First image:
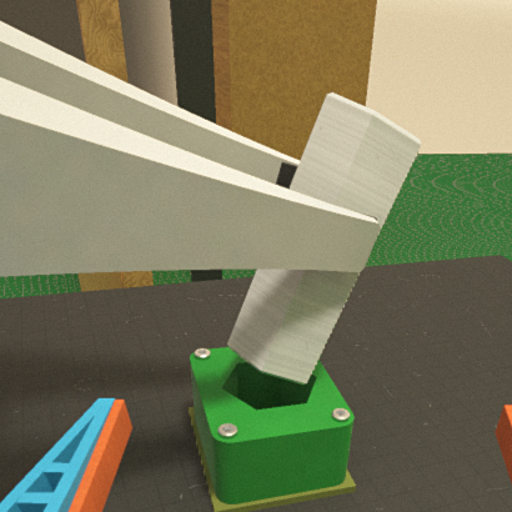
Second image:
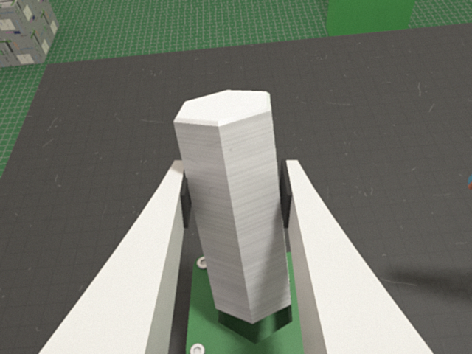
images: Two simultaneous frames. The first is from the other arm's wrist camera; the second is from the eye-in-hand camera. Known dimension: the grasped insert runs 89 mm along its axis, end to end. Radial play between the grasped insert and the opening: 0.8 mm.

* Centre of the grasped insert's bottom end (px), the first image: [270, 360]
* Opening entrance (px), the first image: [270, 382]
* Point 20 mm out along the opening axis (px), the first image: [271, 337]
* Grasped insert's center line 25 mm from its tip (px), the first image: [296, 302]
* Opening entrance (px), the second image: [254, 300]
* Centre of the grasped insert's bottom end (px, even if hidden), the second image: [253, 292]
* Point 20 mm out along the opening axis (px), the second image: [253, 283]
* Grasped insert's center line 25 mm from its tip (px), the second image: [246, 248]
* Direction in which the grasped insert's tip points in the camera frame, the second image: [0.14, 0.88, 0.46]
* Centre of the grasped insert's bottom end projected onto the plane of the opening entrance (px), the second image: [254, 300]
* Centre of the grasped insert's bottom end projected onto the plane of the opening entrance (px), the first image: [270, 382]
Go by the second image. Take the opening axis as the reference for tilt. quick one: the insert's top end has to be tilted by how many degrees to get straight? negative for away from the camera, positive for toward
+24.1°
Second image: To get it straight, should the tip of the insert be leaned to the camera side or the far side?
Lean it 24.1° to the far side.
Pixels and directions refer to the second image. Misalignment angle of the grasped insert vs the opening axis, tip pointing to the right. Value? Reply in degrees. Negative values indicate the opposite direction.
2.8
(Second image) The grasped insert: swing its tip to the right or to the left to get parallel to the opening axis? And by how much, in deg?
Left, 2.8°
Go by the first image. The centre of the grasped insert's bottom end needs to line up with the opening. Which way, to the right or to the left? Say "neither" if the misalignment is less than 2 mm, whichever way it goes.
neither
